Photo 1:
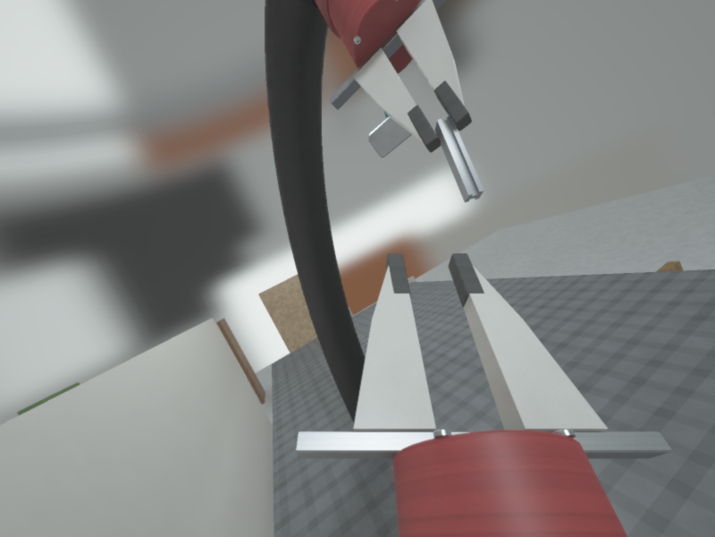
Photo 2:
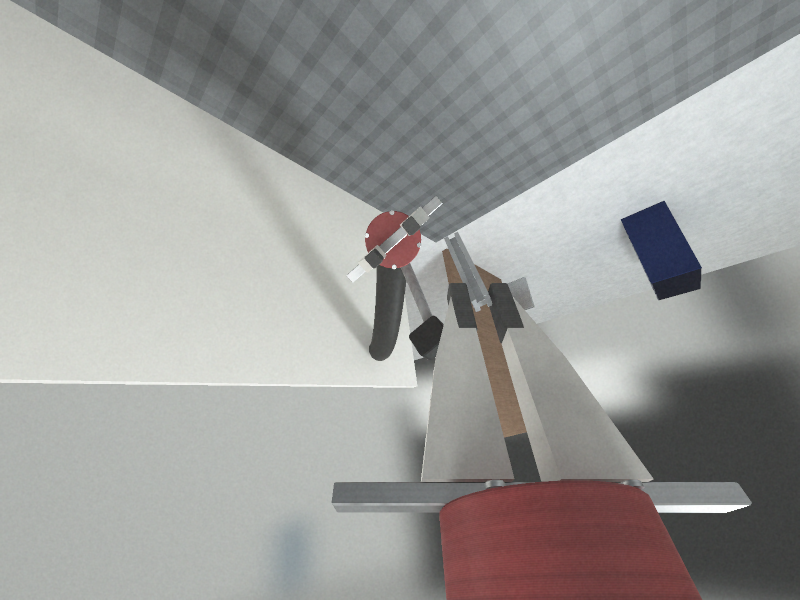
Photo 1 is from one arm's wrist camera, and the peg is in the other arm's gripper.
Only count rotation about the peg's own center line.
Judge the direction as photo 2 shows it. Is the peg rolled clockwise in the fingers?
no
